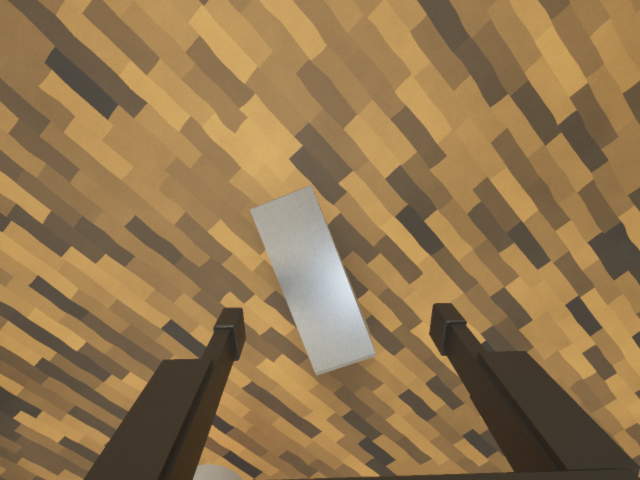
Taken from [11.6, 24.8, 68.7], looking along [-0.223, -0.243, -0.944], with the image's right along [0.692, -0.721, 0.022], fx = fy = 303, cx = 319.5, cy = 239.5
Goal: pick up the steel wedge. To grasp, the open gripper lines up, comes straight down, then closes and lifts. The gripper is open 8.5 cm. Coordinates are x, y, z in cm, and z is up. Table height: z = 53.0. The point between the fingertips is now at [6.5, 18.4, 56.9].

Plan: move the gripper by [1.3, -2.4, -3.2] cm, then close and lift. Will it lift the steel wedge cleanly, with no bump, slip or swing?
No.
